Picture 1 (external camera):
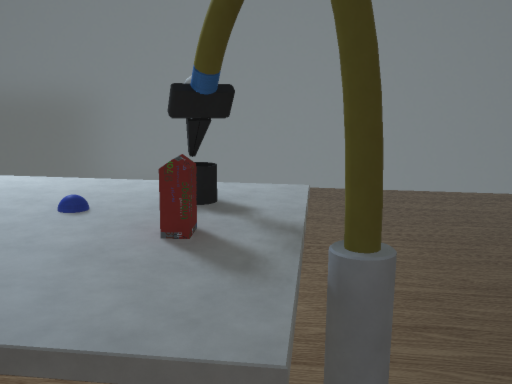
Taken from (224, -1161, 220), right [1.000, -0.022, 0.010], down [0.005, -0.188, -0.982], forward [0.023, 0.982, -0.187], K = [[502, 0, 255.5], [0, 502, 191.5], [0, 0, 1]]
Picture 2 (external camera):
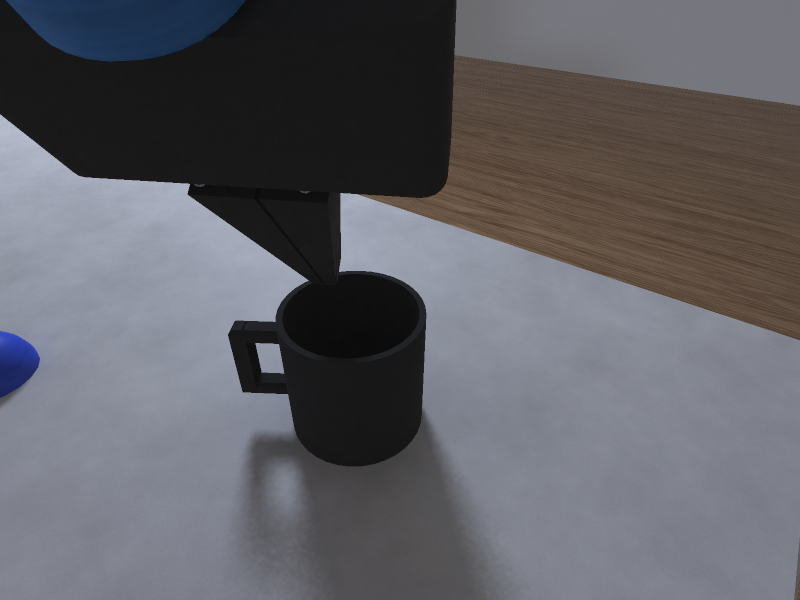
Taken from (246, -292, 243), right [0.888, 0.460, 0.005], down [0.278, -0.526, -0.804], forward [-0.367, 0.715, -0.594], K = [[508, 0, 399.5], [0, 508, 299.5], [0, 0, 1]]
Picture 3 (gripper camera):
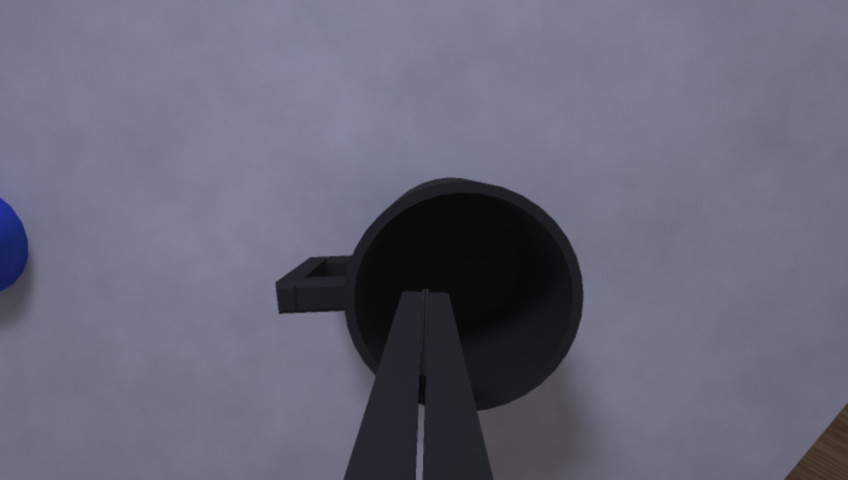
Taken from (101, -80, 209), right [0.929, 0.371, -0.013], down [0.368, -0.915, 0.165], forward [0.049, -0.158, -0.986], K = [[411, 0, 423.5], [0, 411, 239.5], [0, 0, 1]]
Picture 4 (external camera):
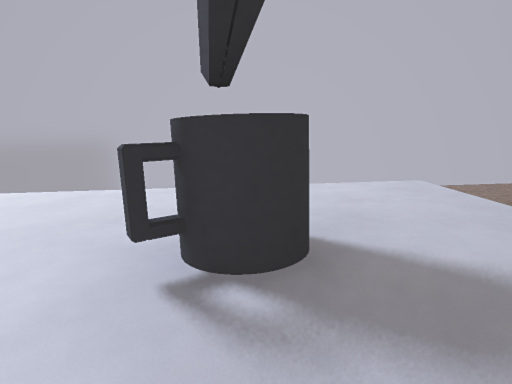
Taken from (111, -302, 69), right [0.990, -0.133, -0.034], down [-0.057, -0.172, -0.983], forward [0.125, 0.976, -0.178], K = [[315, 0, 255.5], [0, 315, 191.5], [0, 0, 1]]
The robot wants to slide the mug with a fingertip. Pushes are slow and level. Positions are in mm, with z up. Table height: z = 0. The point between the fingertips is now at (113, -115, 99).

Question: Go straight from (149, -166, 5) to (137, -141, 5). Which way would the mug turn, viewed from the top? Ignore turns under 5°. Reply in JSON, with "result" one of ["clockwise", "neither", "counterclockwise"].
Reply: {"result": "neither"}
